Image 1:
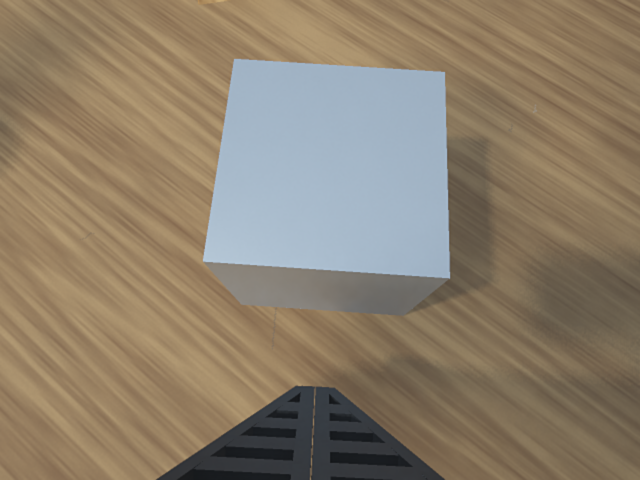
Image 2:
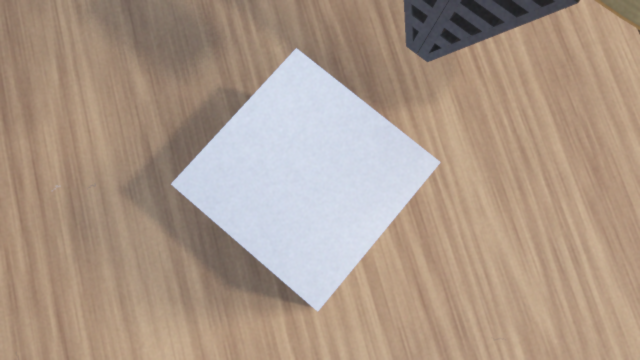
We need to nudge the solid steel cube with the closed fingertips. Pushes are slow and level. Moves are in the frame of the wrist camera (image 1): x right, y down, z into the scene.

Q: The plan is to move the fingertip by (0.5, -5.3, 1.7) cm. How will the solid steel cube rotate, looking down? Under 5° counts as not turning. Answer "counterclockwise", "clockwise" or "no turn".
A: no turn

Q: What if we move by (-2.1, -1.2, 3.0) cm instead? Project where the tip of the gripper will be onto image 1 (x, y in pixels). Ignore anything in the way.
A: (247, 338)

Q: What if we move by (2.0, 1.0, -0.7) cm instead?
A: (404, 472)

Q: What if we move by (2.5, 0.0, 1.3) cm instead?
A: (408, 397)

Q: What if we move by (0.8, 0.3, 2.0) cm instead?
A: (343, 400)
